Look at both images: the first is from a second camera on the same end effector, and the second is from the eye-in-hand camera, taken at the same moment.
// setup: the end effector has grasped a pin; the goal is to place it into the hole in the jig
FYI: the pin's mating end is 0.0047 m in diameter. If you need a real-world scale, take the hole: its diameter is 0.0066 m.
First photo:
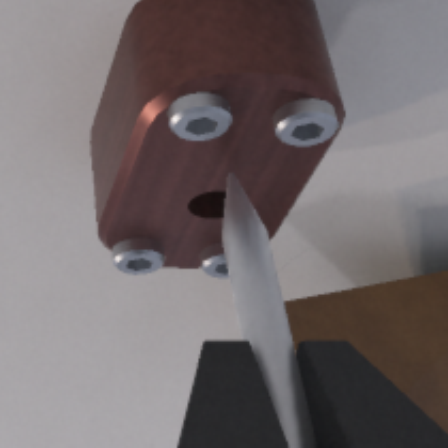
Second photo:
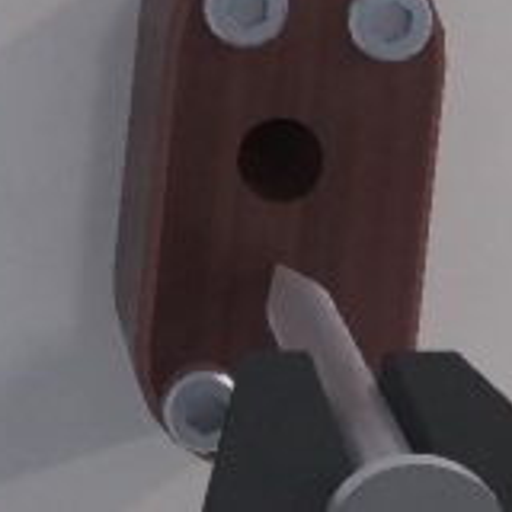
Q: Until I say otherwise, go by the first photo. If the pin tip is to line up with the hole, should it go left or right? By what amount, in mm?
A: 2.1 mm left

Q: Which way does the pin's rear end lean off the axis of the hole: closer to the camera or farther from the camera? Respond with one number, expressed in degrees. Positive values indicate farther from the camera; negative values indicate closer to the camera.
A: -1

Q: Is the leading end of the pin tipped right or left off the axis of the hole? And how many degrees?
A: 2° left

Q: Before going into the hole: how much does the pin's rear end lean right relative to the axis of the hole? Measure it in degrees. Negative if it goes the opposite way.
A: +2

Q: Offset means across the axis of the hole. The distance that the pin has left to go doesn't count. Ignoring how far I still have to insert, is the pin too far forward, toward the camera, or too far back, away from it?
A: It's too far forward.
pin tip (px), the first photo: (231,174)
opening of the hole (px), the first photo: (216,204)
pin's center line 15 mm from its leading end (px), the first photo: (260,310)
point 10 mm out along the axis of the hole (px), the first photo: (231,290)
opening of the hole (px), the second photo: (280,160)
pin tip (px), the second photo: (279,268)
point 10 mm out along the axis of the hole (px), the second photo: (313,208)
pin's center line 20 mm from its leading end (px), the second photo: (344,403)
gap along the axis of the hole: 0.7 mm
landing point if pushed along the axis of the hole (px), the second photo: (277,264)
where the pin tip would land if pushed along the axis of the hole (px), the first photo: (230,168)
